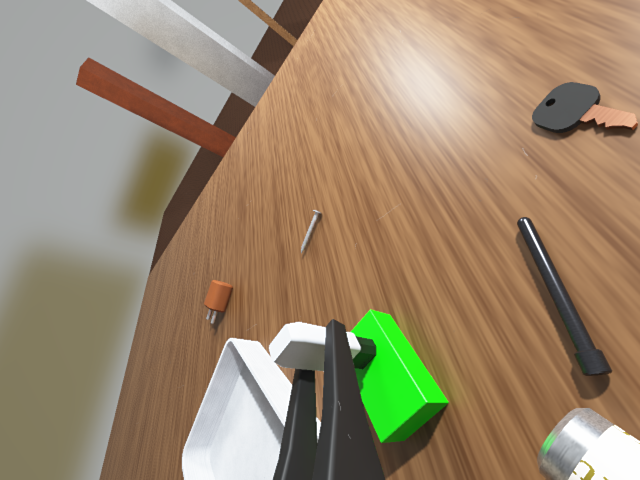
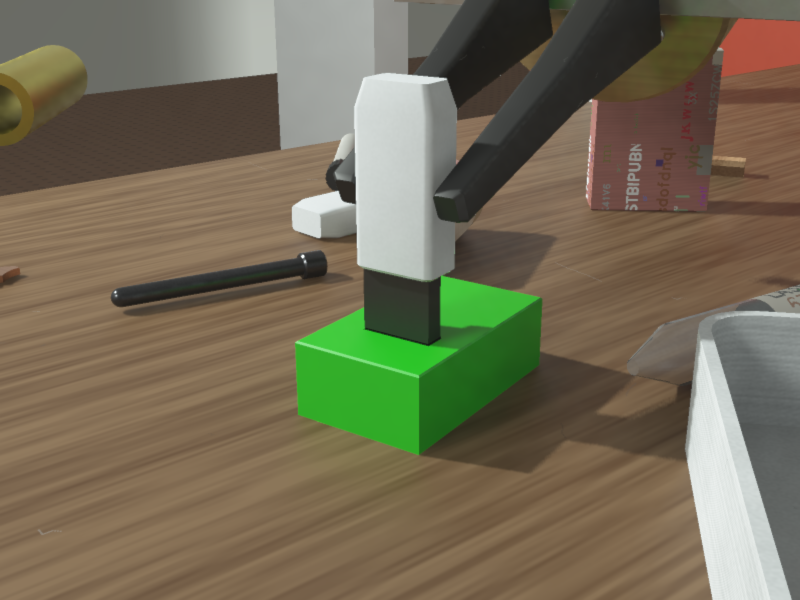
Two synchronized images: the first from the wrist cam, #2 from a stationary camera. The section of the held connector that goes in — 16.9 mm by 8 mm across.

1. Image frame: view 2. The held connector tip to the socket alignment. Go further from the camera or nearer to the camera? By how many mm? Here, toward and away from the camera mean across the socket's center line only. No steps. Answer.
0.1 mm nearer
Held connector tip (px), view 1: (365, 355)
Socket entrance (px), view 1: (365, 355)
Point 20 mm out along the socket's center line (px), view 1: (338, 351)
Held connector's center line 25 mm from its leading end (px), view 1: (331, 350)
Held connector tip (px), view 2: (405, 330)
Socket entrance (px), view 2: (406, 331)
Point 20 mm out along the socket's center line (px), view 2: (405, 245)
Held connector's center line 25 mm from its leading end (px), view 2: (405, 221)
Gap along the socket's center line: 0.2 mm
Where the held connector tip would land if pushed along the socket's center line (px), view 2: (405, 331)
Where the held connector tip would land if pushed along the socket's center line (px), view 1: (366, 355)
